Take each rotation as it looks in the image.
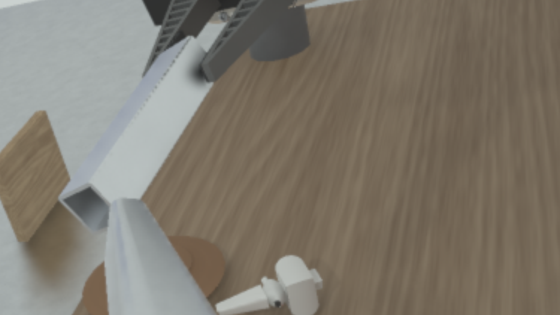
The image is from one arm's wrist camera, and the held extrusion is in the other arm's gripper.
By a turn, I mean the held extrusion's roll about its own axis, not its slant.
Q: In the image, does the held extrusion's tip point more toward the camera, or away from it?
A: Toward
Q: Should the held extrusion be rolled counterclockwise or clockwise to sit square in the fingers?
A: Clockwise
